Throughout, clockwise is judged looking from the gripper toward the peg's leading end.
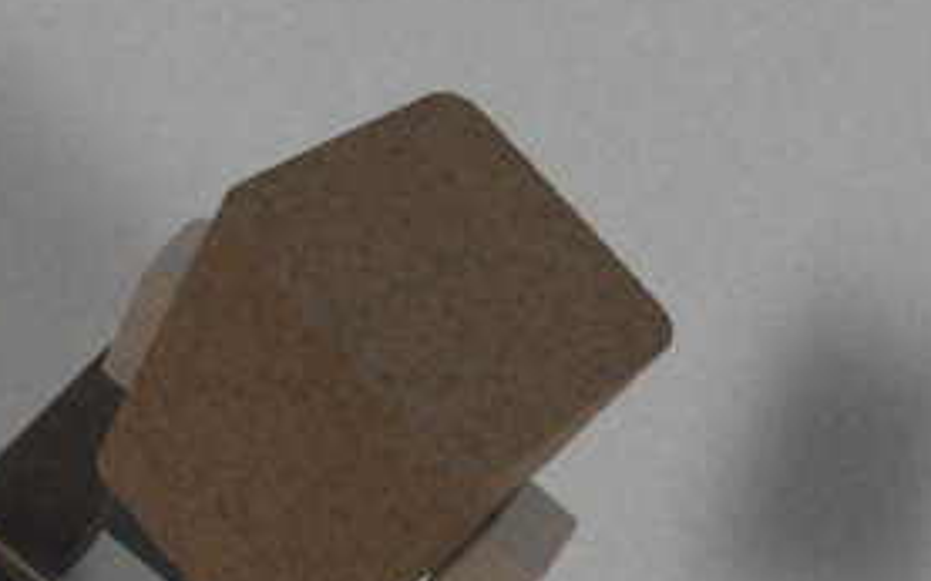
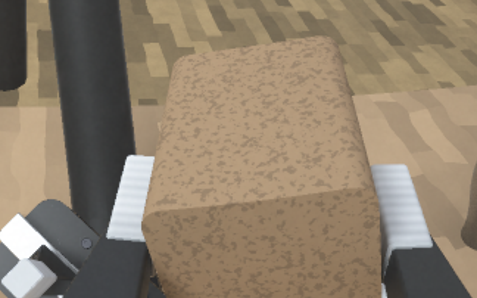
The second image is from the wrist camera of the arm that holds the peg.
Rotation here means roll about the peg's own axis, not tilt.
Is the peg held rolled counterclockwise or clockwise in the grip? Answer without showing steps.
counterclockwise
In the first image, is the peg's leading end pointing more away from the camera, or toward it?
toward
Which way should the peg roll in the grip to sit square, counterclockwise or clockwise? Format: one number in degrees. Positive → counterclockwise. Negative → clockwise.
-12
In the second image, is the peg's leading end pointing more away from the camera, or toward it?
away
